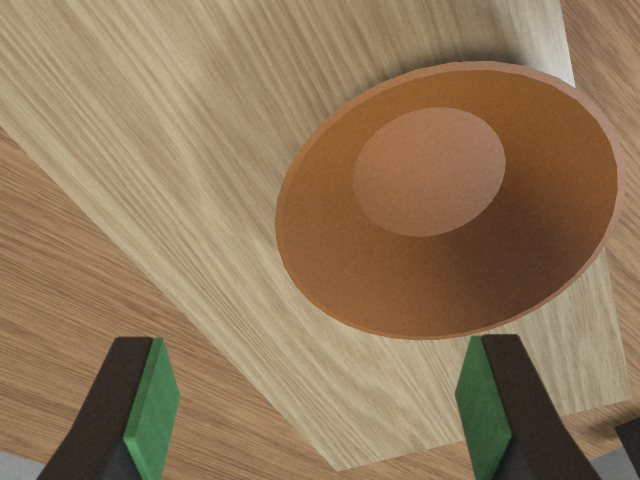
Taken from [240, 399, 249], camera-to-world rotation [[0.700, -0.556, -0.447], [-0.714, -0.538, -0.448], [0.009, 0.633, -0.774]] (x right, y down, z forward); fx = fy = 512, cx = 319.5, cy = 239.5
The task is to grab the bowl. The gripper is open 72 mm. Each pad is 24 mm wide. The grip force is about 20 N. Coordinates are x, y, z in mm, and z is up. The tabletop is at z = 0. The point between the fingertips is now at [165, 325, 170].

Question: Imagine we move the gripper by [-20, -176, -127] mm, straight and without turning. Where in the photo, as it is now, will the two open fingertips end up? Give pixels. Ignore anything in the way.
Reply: [440, 333] and [557, 332]

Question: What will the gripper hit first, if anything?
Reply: The bowl

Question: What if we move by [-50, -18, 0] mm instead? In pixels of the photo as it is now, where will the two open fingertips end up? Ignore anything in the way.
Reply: [128, 464] and [361, 462]

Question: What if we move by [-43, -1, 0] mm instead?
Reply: [89, 434] and [340, 432]

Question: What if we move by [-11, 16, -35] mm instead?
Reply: [130, 262] and [373, 260]

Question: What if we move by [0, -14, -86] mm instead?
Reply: [249, 201] and [433, 200]

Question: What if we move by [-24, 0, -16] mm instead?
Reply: [137, 358] and [381, 356]
